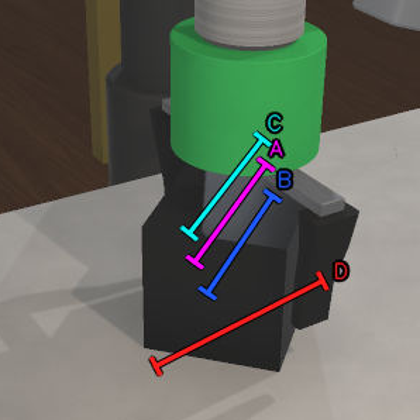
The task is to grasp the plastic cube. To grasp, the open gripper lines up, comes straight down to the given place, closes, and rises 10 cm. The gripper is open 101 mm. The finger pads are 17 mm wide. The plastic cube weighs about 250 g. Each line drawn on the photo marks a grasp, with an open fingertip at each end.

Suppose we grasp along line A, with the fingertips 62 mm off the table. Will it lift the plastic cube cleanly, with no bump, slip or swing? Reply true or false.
true
